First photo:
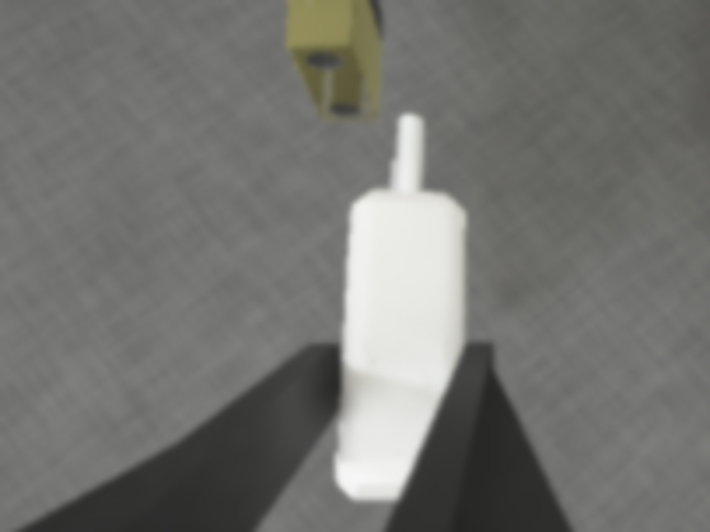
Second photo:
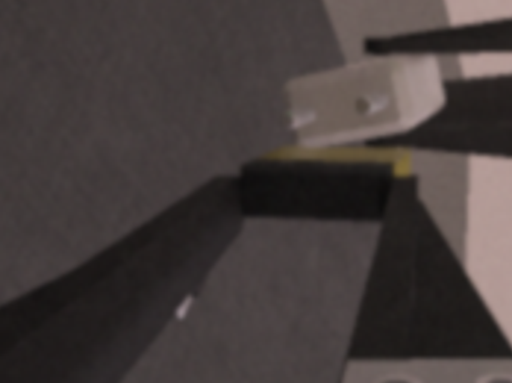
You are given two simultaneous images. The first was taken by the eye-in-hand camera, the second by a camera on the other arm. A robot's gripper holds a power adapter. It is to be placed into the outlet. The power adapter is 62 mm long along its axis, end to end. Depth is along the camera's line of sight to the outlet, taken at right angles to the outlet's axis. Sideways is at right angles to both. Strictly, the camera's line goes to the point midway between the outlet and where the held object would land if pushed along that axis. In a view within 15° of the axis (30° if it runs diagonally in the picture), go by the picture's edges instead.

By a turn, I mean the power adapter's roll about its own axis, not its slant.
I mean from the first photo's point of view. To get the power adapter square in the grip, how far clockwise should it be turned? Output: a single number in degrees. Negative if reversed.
-12

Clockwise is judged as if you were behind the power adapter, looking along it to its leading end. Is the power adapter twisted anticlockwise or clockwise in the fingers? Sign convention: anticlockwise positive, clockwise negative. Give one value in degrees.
-12

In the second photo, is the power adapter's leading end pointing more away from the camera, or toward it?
Toward
